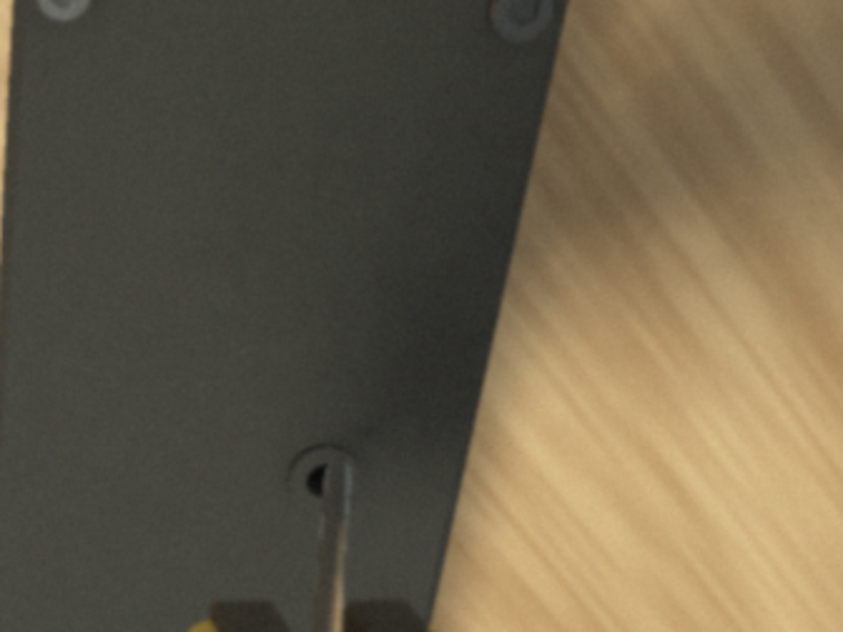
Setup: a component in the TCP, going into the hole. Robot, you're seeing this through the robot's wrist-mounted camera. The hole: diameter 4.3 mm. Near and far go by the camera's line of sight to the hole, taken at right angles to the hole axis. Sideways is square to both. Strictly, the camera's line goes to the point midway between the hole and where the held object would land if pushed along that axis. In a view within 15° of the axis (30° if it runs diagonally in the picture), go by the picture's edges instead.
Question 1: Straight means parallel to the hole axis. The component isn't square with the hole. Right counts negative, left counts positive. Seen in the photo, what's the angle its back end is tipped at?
14°
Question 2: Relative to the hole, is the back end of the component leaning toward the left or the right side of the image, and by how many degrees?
Toward the left side, 14 degrees
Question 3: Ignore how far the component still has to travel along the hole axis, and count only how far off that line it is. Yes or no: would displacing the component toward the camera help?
No
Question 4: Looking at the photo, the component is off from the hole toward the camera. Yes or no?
Yes
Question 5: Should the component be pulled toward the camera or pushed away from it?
pushed
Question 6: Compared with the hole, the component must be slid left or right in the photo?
Left
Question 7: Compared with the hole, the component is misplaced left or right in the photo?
Right
